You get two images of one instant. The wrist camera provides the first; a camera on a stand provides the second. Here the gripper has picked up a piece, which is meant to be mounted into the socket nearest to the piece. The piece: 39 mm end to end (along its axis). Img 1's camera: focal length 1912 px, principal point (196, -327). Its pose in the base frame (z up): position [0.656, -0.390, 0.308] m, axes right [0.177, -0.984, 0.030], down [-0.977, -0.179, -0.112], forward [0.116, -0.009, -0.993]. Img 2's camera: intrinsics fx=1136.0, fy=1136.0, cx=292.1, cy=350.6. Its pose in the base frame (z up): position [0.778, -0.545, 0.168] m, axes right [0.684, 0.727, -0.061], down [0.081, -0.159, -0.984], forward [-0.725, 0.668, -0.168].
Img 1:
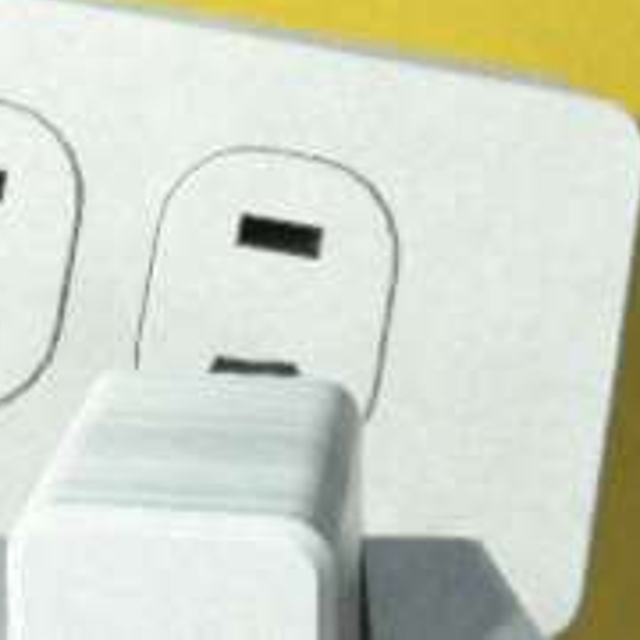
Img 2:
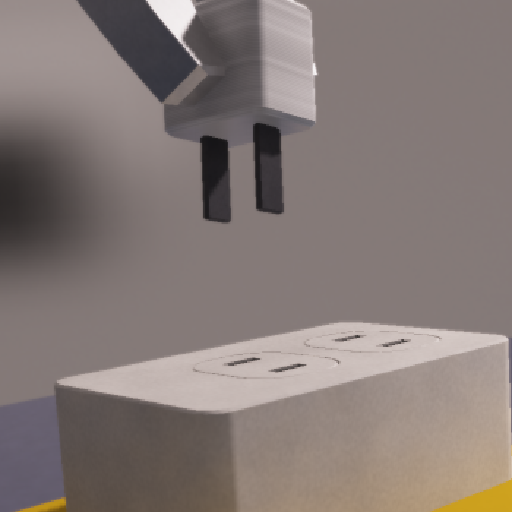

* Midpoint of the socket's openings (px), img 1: (268, 307)
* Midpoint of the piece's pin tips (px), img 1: (256, 452)
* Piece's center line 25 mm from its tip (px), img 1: (206, 614)
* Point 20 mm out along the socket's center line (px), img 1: (284, 362)
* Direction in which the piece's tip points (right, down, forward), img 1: [0.16, 0.00, 0.99]
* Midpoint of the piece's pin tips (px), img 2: (243, 217)
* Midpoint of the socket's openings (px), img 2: (264, 364)
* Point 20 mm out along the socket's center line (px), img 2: (257, 257)
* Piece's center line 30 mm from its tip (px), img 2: (237, 58)
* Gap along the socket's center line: 27.3 mm
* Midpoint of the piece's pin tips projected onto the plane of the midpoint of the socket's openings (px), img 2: (253, 360)
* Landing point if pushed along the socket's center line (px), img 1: (238, 363)

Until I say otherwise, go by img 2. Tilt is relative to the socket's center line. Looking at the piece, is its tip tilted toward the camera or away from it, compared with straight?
toward

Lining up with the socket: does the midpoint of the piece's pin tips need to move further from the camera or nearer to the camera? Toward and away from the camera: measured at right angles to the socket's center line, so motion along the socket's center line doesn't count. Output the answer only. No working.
Nearer

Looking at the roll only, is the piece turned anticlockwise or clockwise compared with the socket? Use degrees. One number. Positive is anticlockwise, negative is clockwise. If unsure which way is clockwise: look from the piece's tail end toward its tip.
10

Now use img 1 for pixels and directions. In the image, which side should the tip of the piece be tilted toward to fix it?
Left

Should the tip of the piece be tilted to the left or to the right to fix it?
The tip should be tilted to the left.
